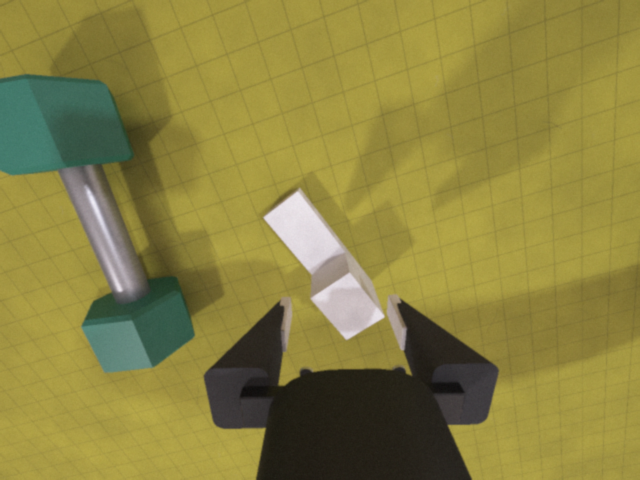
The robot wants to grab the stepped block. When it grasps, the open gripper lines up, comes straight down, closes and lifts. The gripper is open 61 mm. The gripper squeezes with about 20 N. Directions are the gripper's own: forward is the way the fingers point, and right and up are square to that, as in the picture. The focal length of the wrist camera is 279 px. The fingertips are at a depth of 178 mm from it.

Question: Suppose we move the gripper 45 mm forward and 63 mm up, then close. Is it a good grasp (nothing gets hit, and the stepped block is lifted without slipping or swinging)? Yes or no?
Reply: No

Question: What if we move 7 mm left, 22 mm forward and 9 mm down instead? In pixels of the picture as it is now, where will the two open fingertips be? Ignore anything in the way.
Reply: [284, 300] and [369, 298]

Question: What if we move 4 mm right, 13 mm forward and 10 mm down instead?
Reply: [300, 308] and [388, 306]

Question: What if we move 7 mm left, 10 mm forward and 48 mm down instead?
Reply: [286, 355] and [370, 354]

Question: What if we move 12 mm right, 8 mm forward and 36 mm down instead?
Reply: [312, 343] and [398, 341]
